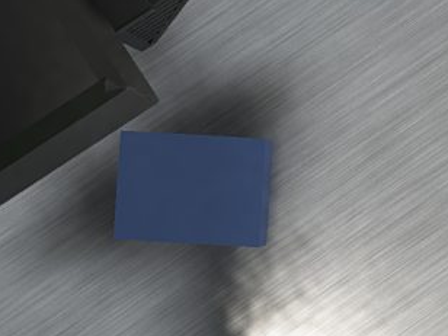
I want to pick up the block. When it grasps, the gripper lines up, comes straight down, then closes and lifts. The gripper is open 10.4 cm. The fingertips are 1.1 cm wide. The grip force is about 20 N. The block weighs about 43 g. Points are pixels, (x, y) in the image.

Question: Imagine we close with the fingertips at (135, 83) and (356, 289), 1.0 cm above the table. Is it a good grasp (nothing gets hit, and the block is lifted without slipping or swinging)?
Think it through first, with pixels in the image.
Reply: Way in: clear.
The fingers overlap it by 1.7 cm from their tips.
They meet a corner or a slope.
That's too steep for friction to hold.
Answer: No.
